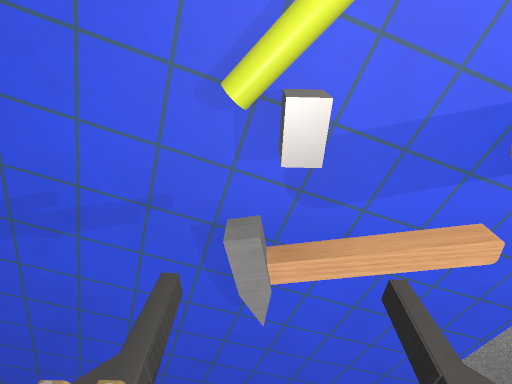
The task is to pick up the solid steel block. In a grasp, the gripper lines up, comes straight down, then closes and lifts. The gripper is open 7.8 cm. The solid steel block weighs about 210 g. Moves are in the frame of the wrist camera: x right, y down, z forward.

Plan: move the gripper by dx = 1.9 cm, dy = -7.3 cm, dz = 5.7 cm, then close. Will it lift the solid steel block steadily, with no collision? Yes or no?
Yes

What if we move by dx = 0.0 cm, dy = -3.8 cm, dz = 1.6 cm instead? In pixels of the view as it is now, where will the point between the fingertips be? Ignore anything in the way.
[278, 188]

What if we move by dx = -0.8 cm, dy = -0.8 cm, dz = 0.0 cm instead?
[262, 264]

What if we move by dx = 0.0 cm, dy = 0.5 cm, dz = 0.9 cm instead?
[280, 290]

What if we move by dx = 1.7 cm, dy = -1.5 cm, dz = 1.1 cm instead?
[319, 242]
